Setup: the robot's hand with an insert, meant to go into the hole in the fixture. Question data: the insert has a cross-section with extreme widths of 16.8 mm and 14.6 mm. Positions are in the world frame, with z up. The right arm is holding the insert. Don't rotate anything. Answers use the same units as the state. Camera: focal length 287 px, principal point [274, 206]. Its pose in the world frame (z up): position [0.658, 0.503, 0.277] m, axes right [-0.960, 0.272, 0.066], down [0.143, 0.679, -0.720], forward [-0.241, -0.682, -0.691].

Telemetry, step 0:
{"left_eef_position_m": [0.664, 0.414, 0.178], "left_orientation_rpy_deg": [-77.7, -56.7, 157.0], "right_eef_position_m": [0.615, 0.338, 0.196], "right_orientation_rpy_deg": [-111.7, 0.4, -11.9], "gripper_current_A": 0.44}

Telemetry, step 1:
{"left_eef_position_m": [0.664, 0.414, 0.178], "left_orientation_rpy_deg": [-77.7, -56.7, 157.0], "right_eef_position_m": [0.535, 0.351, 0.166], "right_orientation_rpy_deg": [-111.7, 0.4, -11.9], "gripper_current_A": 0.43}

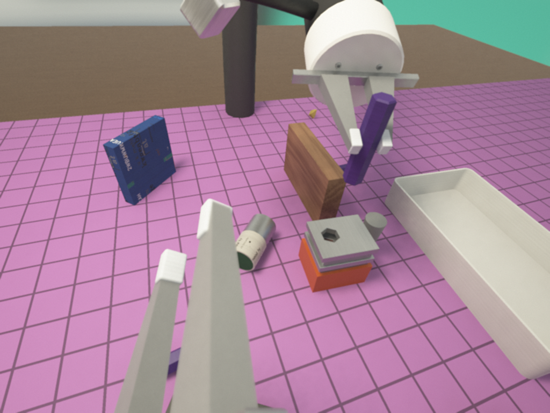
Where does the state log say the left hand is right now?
[0.664, 0.414, 0.178]
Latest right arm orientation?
[-111.7, 0.4, -11.9]
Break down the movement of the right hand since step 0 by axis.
[-0.080, 0.013, -0.030]
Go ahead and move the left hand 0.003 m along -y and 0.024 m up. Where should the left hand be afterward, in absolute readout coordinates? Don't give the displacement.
[0.664, 0.411, 0.202]
